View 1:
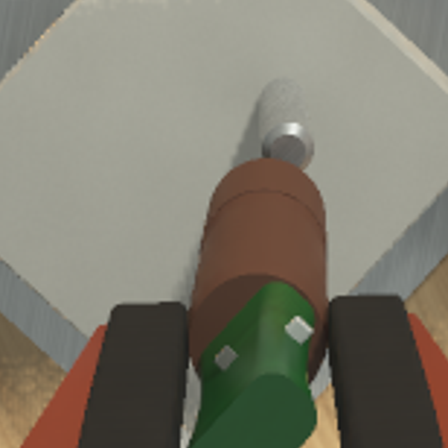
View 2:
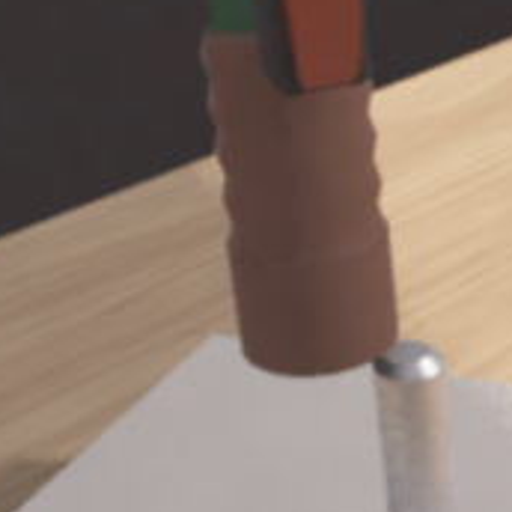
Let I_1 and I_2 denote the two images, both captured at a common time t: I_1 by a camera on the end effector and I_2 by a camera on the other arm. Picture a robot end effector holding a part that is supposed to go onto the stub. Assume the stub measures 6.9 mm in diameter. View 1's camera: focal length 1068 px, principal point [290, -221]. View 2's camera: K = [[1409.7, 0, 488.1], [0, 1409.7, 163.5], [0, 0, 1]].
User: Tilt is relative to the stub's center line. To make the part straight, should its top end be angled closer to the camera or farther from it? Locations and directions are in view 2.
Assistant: It should be angled closer to the camera.

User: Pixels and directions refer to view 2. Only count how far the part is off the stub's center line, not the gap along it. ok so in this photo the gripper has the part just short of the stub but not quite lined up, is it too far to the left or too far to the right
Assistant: too far to the left

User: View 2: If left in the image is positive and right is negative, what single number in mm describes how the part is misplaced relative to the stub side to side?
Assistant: +8 mm
